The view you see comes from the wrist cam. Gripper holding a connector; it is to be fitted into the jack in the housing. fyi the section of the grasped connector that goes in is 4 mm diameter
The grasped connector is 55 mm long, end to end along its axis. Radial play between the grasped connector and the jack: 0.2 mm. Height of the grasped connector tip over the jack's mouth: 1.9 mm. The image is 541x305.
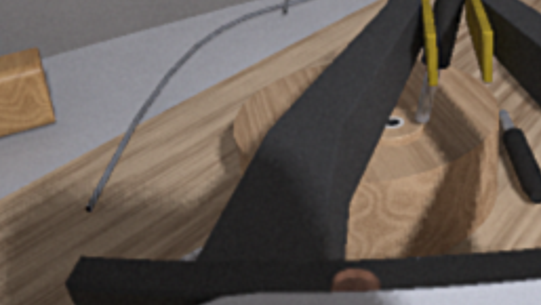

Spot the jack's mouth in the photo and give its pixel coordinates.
(392, 122)

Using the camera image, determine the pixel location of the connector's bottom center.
(421, 120)

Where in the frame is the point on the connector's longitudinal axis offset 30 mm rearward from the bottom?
(445, 21)

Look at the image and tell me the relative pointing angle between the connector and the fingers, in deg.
90°

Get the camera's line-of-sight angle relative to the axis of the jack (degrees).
62°

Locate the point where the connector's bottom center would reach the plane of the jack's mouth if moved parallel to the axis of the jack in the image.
(421, 127)

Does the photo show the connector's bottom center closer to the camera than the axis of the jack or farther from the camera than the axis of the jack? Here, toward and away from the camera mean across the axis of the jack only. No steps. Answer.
Closer

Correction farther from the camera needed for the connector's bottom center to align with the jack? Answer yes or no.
Yes

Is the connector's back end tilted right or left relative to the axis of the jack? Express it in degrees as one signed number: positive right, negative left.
15

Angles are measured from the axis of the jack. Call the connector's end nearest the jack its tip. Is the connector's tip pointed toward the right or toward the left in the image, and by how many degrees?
Toward the left, 15°
